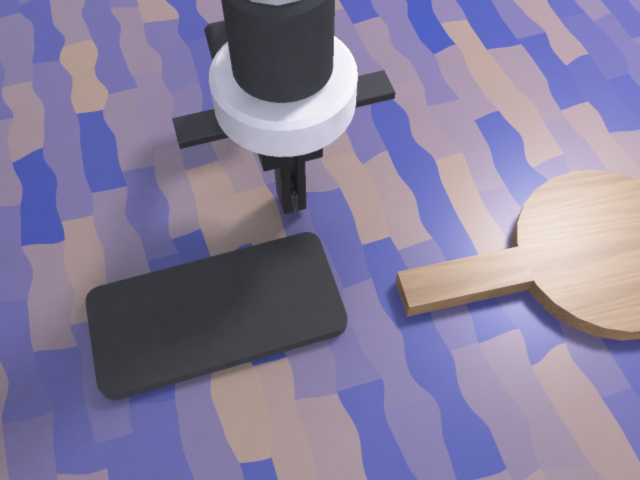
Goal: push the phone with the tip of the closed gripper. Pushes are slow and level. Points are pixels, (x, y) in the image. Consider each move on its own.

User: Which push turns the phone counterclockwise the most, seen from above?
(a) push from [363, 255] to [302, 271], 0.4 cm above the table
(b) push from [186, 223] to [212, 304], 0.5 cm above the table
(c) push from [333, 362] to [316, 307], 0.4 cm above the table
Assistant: (c)

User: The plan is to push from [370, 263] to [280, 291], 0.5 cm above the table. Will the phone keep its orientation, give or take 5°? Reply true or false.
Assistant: true

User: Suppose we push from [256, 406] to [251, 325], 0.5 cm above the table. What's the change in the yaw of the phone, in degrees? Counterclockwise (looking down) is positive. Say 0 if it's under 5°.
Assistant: 15

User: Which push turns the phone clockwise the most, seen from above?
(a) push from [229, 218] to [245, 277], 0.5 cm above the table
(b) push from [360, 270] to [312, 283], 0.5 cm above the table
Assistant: (a)

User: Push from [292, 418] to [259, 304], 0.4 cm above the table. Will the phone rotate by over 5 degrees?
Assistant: Yes.

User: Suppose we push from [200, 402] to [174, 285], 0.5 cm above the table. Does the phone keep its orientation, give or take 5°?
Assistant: No

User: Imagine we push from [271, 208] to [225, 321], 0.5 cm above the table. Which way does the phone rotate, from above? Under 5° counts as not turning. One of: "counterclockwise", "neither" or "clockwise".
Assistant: clockwise

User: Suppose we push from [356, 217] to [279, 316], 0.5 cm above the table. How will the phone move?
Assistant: It slides, and turns clockwise by about 15° (seen from above).

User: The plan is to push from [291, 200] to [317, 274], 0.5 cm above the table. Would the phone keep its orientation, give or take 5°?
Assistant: No

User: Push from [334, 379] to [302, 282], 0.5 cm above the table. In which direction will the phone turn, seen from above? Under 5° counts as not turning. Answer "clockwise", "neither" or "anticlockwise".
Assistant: anticlockwise
